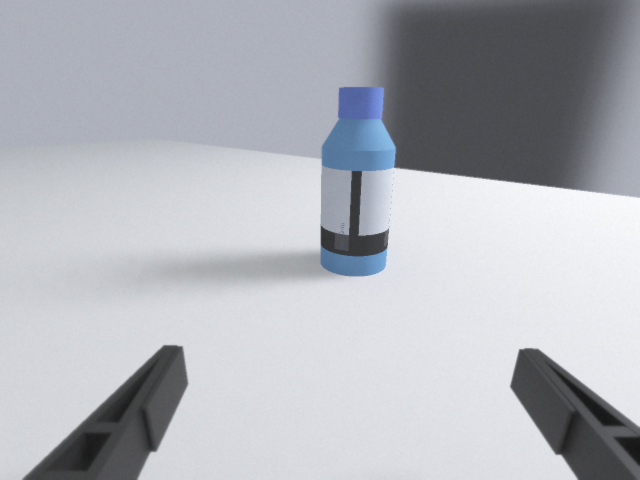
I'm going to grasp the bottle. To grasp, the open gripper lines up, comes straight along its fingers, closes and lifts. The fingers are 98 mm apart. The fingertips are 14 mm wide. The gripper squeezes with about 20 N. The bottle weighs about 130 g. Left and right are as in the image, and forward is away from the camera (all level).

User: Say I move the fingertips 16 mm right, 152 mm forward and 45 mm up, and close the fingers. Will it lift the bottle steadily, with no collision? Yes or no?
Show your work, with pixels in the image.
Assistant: Open fingertips: (283, 151) and (434, 153)
Their height above the table: 80 mm
Way in: clear.
The fingers overlap it by 19 mm from their tips.
Width at the pads: 46 mm
Once gripped, the pads press on it about 15° from head-on.
Weight: about 130 g
Center of mass: (356, 194)
The pads can hold that.
Answer: Yes

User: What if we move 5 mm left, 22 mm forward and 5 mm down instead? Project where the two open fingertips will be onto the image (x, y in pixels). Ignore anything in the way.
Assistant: (194, 334) and (465, 336)

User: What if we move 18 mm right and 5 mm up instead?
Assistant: (246, 352) and (578, 355)

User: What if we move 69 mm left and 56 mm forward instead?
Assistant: (73, 278) and (294, 280)

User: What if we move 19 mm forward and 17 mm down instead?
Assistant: (209, 367) and (478, 370)

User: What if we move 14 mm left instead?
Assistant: (138, 364) and (465, 367)

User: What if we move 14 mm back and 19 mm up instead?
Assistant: (157, 338) and (556, 341)
